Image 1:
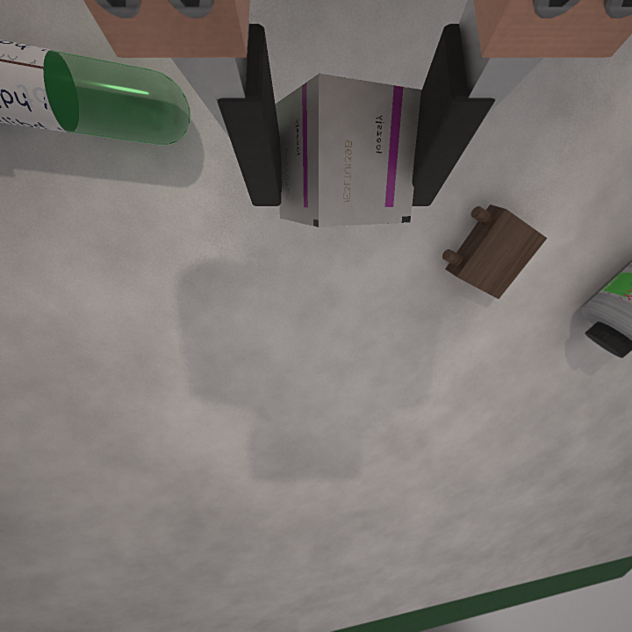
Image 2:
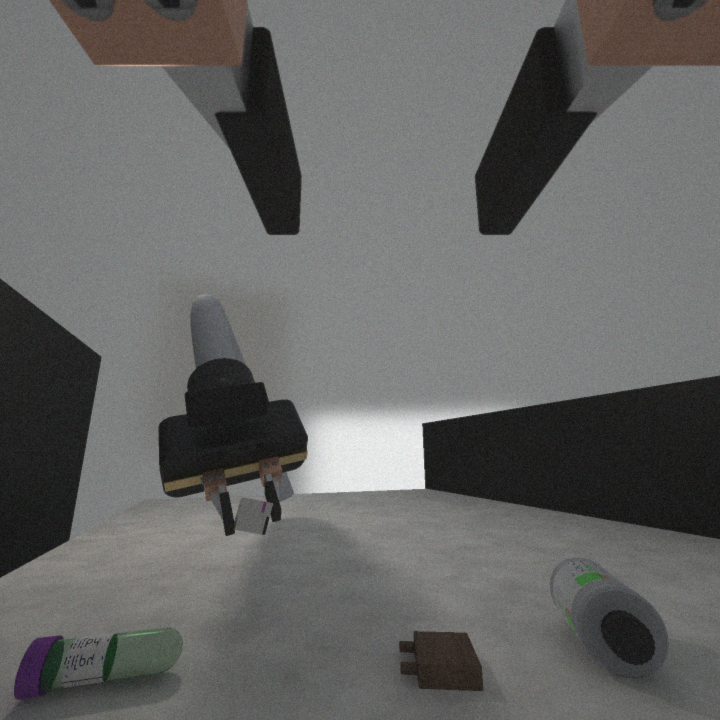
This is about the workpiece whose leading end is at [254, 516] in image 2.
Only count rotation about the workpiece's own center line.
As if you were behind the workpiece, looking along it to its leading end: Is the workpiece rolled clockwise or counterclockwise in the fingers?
counterclockwise
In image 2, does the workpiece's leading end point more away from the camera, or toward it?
toward
